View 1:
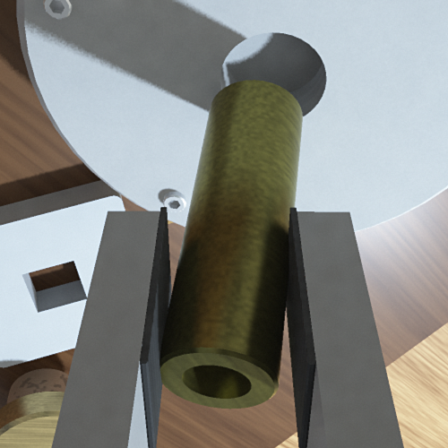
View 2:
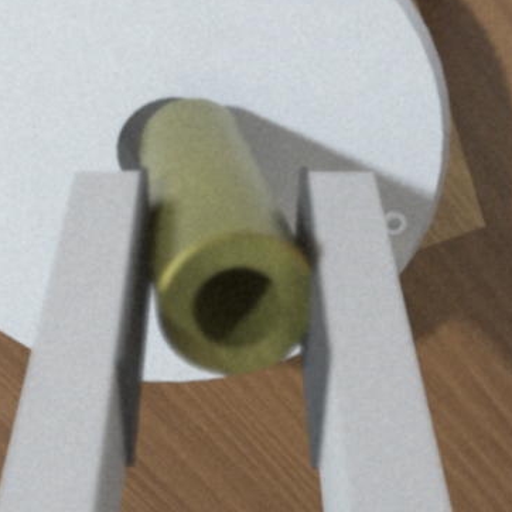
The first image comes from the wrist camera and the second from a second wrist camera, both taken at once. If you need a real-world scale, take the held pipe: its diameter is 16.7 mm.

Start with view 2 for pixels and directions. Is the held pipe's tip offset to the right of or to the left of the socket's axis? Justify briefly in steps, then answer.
Tip at (192, 149), socket at (175, 151)
Gap along the axis ≈ 6.6 mm
Pushed straight in, it lands at (191, 132)
Its miss has a component of 17.4 px right
Scale that way ≈ 6.13 px/mm
Offset = 17.4 / 6.13 = 2.8 mm
Answer: right
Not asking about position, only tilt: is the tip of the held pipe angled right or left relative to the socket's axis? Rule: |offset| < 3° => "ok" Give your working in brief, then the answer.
Tip at (192, 149)
50 mm back along its center line: (234, 295)
If it were straight, that would be at (205, 351)
The difference has a component of 30.5 px right
At about 9.41 px/mm, that's 30.5 / 9.41 = 3.2 mm
Its tail end leans asin(3.2 / 50) = 4° that way, so its tip points left
Answer: left
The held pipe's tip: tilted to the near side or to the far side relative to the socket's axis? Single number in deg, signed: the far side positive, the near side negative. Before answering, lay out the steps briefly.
Tip at (192, 149)
50 mm back along its center line: (234, 295)
If it were straight, that would be at (205, 351)
The difference has a component of 51.0 px to the near side
At about 7.58 px/mm, that's 51.0 / 7.58 = 6.7 mm
Its tail end leans asin(6.7 / 50) = 8° that way, so its tip points to the far side
Answer: 8
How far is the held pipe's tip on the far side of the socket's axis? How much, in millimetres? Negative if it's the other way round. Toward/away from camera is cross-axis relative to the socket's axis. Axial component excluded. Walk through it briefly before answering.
View 2: tip at (192, 149), socket at (175, 151)
View 1: tip at (255, 117), socket at (272, 81)
Let g be the gap along the axis, d the offset away from view 2's camera, and s the offset to the right in view 2
s ≈ 2.8 mm
In view 2 it looks -0.2 mm out along the axis: 0.44 g + 0.9 d - 0.02 s = -0.2
In view 1 it looks 6.3 mm out along the axis: 0.53 g - 0.85 d = 6.3
Solving: g = 6.5 mm, d = -3.3 mm
Answer: -3.3
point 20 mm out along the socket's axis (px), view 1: (270, 147)
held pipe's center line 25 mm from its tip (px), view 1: (239, 224)
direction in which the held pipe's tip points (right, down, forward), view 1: [0.13, -0.78, 0.61]
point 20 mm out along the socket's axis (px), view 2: (176, 211)
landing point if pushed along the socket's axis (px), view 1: (257, 96)
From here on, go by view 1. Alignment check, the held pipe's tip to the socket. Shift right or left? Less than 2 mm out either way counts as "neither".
right
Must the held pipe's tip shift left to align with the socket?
no
